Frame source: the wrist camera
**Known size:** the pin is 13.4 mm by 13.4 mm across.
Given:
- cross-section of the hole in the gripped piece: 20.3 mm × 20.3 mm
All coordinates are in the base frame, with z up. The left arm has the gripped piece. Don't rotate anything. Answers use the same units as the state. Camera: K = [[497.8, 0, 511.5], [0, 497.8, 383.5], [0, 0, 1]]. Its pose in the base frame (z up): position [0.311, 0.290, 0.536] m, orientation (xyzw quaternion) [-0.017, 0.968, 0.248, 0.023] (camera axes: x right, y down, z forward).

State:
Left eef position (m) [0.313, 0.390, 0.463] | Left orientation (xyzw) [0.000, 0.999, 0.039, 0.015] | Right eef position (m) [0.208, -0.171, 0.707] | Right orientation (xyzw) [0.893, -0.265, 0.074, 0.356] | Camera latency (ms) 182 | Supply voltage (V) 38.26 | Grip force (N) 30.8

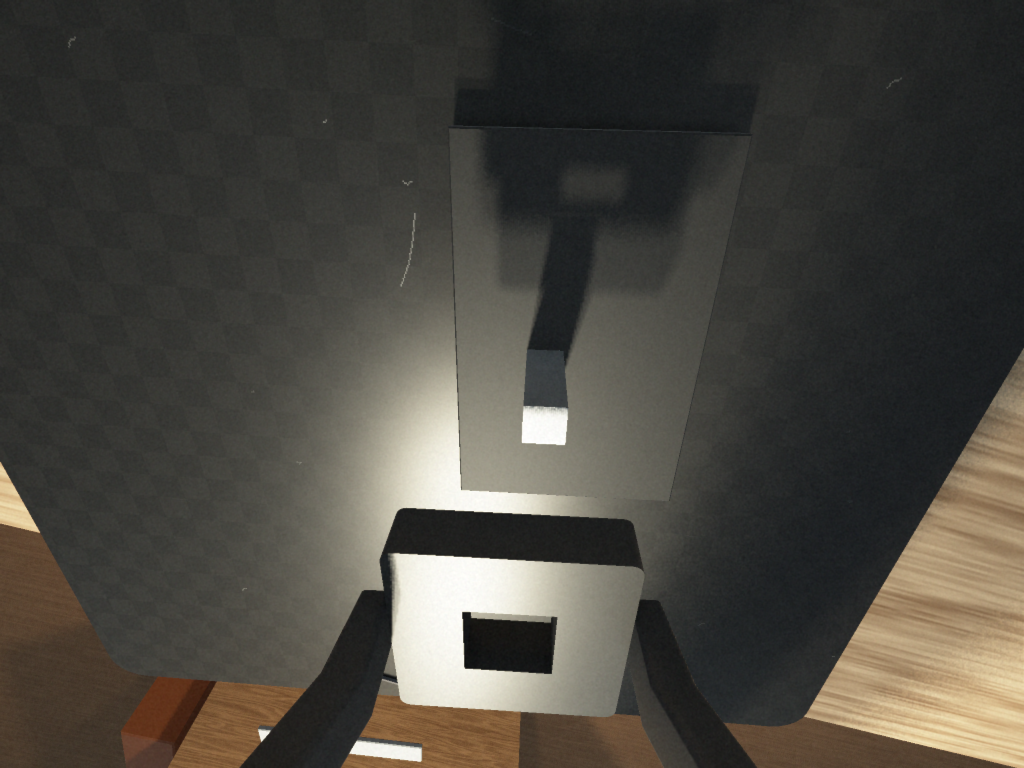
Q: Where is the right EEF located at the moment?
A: [0.208, -0.171, 0.707]

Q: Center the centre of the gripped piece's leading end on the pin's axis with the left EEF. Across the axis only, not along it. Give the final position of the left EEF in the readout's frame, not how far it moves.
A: [0.306, 0.370, 0.463]

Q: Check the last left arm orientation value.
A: [0.000, 0.999, 0.039, 0.015]
